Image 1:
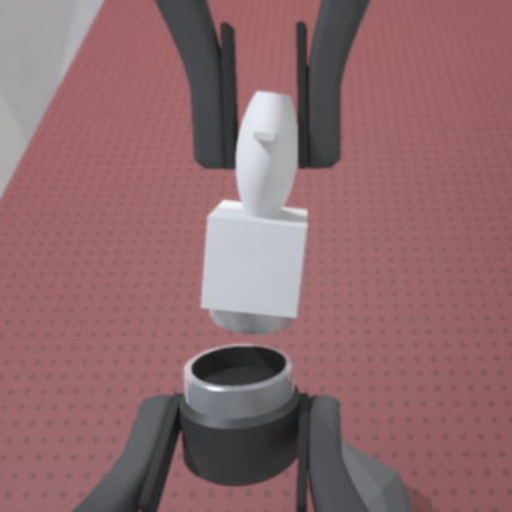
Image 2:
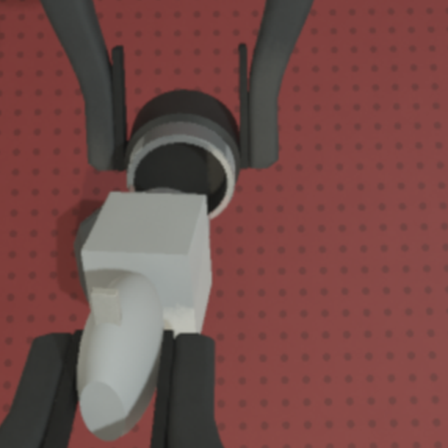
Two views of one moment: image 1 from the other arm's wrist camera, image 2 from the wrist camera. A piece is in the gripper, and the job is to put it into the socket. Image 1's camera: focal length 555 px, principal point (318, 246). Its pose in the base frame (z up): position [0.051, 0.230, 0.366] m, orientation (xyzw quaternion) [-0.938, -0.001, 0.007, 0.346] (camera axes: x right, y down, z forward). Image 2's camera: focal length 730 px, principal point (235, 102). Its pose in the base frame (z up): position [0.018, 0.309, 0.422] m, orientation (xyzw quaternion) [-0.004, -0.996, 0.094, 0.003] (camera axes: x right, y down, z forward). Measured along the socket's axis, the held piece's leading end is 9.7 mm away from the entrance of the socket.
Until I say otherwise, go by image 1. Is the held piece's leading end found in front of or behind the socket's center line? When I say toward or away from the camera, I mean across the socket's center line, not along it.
Behind

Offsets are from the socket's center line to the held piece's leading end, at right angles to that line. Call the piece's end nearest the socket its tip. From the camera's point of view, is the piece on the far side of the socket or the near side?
The far side

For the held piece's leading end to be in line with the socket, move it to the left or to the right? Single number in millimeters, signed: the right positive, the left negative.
-3.4

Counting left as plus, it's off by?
-3.4 mm

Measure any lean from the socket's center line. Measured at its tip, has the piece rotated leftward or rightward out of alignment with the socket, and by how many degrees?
Leftward, 7°
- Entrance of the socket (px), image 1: (239, 364)
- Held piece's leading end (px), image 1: (251, 319)
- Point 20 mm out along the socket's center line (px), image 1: (236, 284)
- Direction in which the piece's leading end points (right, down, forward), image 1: [-0.12, 0.97, 0.22]
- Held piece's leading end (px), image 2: (167, 222)
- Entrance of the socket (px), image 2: (180, 183)
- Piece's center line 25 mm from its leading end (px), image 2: (142, 295)
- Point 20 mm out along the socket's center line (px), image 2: (175, 233)
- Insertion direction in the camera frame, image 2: [-0.01, -0.44, 0.90]
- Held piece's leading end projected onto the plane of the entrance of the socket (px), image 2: (170, 199)
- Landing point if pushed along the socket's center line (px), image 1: (252, 356)

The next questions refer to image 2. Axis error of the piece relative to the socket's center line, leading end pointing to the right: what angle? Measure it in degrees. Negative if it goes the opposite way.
+7

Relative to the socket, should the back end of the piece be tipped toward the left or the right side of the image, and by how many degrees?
Toward the right side, 7 degrees
